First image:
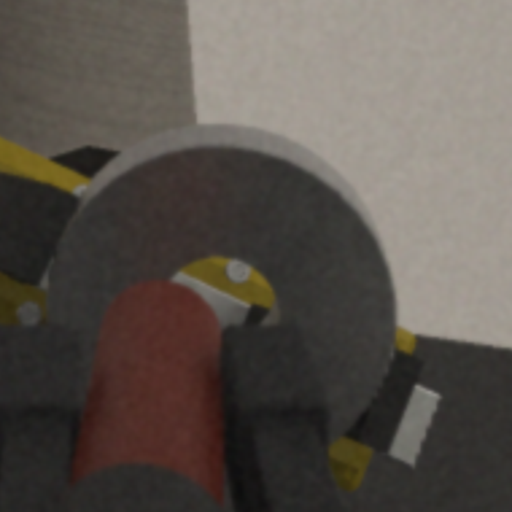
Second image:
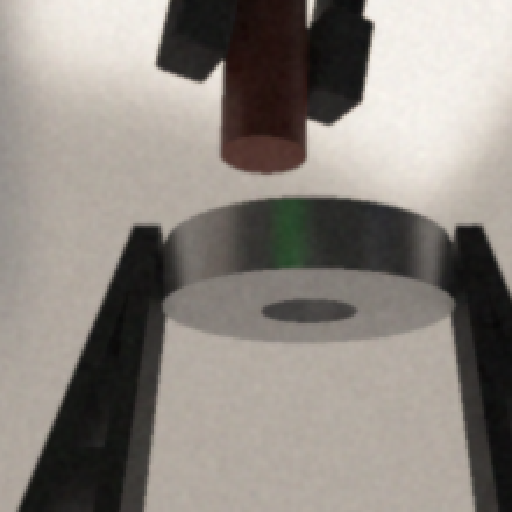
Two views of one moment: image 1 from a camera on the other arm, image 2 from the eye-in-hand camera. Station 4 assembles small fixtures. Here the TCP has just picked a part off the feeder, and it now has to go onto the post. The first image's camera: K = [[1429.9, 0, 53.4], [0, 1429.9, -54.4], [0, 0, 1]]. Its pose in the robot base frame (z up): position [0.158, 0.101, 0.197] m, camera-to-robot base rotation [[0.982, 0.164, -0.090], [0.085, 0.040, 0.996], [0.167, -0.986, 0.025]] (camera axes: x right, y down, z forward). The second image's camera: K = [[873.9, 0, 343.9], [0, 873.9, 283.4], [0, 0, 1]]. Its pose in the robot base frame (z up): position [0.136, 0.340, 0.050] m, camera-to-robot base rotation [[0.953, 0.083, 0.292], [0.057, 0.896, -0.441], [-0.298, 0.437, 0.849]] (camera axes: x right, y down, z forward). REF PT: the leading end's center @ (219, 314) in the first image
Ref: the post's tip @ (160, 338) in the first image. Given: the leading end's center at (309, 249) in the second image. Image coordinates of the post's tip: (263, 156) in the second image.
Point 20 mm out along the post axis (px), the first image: (166, 275)
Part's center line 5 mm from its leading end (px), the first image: (219, 298)
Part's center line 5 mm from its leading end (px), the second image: (309, 280)
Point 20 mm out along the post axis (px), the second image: (260, 279)
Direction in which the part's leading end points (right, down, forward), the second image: [-0.02, -0.96, 0.28]
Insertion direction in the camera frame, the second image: [-0.01, -0.96, 0.29]
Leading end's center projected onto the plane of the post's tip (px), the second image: (309, 156)
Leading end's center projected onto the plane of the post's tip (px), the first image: (219, 365)
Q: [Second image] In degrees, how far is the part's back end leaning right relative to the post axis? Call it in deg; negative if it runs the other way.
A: 0.6
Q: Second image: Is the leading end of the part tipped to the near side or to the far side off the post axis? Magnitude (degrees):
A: Near side, 0.7 degrees
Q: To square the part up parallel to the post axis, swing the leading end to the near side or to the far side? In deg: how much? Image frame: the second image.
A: Far side, 0.7 degrees
